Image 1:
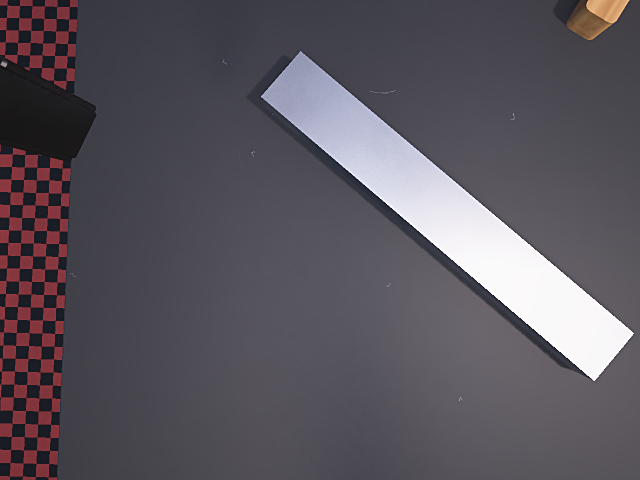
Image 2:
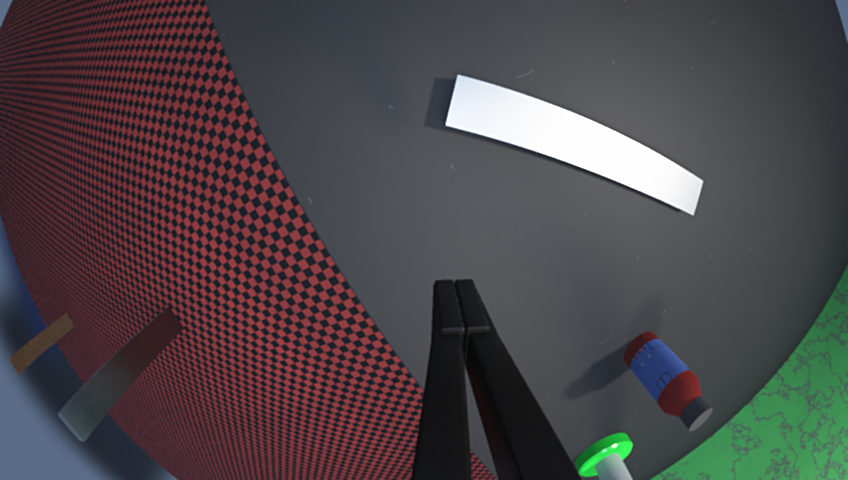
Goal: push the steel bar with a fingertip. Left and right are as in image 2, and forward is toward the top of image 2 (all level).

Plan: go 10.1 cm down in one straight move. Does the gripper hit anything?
No.
